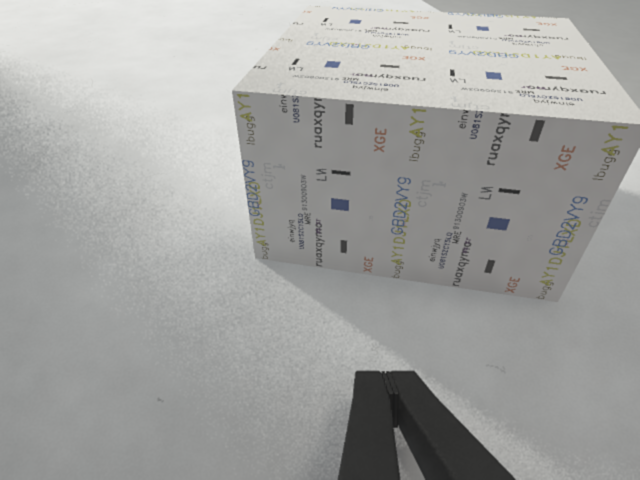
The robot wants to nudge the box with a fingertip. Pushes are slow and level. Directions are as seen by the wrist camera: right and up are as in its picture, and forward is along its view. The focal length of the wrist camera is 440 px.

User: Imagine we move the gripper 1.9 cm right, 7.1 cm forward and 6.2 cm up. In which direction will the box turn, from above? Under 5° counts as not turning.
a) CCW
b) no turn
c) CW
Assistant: b
